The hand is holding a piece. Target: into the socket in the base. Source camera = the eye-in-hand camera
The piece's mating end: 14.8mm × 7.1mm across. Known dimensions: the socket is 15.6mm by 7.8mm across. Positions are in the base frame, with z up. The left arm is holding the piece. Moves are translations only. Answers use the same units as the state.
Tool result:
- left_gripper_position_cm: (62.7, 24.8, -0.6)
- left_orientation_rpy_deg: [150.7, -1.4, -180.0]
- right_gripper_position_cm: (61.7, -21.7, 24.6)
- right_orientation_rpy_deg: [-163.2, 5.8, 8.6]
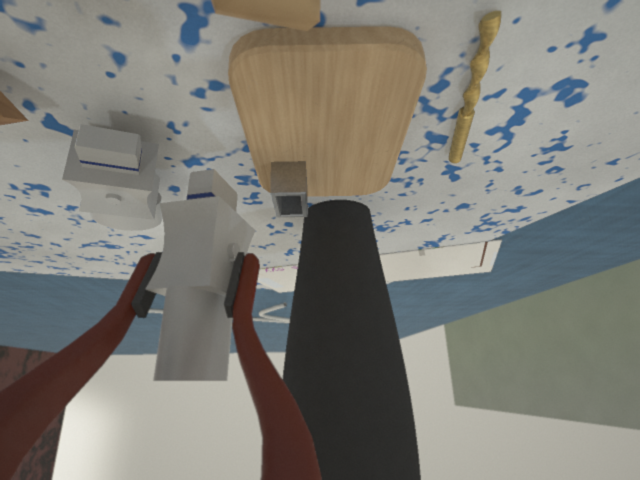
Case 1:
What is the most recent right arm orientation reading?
[-163.2, 5.8, 8.6]

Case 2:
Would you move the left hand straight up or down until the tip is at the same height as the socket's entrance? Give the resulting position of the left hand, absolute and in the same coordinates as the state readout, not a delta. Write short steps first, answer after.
Now at (62.7, 24.8, -0.6)
Move by (0.0, 0.0, -0.3)
x: 62.7 + 0.0 = 62.7
y: 24.8 + 0.0 = 24.8
z: -0.6 - 0.3 = -0.9
So: (62.7, 24.8, -0.9)
